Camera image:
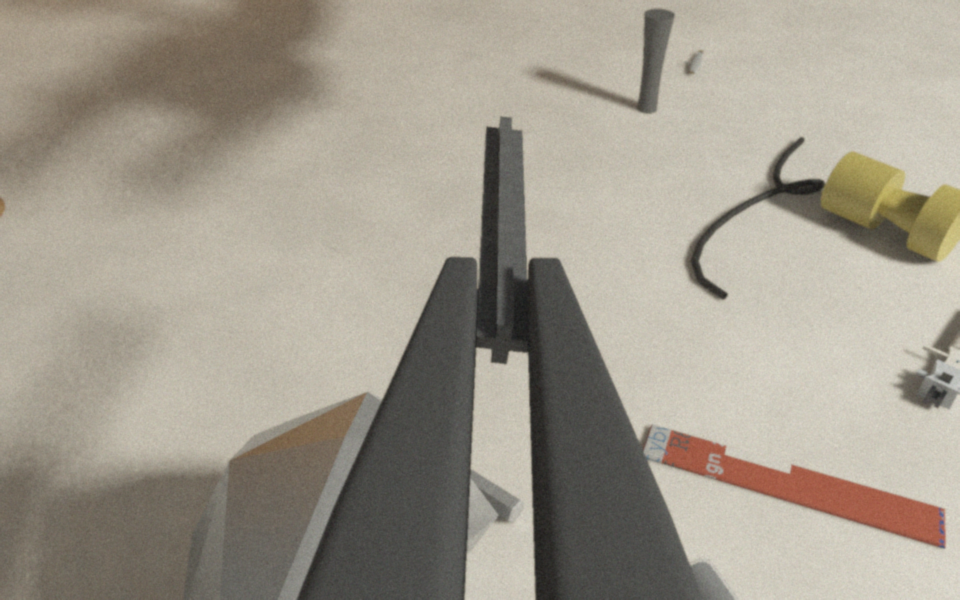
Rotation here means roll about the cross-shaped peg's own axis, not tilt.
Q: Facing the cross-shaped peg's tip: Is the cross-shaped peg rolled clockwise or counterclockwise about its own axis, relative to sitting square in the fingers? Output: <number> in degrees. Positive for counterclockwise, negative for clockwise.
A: 7
